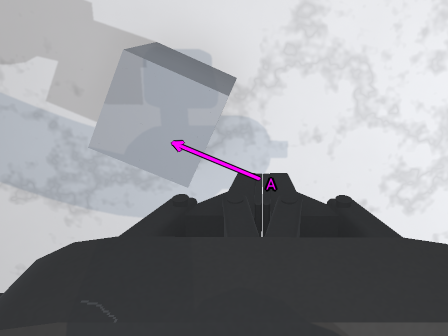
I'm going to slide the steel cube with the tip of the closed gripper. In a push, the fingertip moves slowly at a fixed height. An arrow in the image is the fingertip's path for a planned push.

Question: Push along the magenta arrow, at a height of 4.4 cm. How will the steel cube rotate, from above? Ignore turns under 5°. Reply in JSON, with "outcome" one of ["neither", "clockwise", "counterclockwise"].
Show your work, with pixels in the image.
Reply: The push goes from [258, 178] to [173, 143].
In the image, it goes mostly left.
The center of mass is at [171, 108]. Projected to the push's height, it's at [166, 113].
The push's line passes below the center of mass.
Pushing left, below the center of mass, turns it clockwise.
Answer: {"outcome": "clockwise"}
